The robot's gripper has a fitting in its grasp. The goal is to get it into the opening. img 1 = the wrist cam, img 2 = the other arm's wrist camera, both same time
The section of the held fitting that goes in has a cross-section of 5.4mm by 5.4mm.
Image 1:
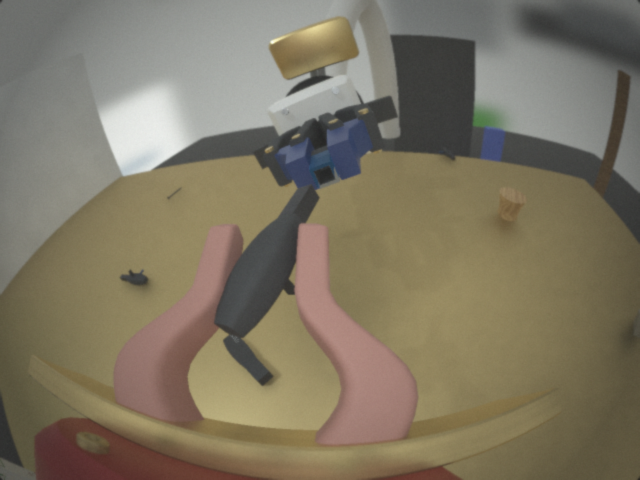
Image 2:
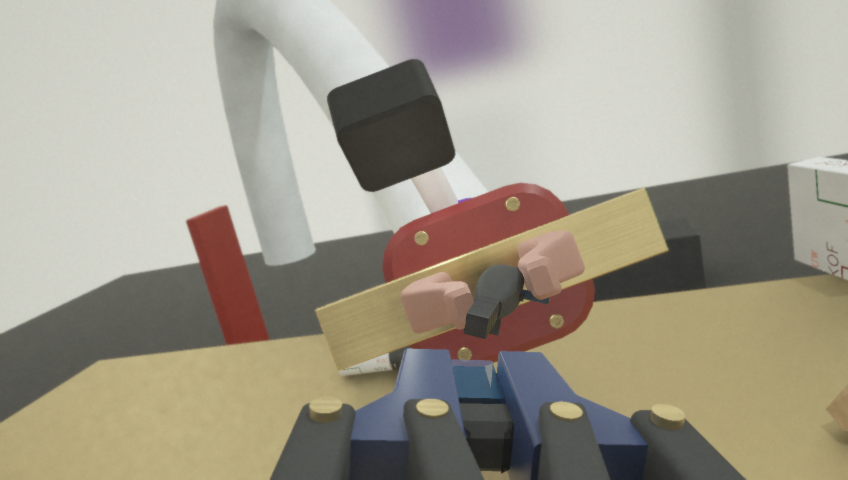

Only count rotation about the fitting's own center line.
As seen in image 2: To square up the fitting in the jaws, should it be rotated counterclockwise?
Yes
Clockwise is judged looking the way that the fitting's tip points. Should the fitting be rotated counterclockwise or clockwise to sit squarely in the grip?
Clockwise
